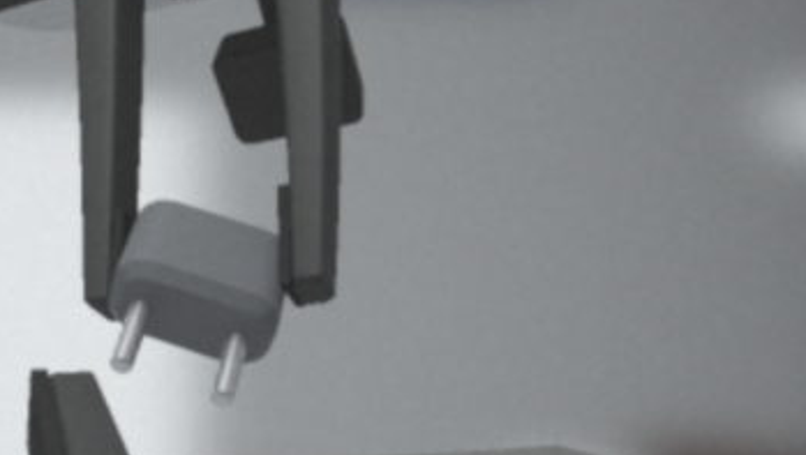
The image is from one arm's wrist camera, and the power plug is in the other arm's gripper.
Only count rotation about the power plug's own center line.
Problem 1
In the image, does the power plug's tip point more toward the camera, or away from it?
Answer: Toward
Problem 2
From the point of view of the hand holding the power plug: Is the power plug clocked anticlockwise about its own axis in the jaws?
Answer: Yes
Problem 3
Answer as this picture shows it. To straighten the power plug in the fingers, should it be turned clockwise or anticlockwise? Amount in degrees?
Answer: Anticlockwise, 31 deg
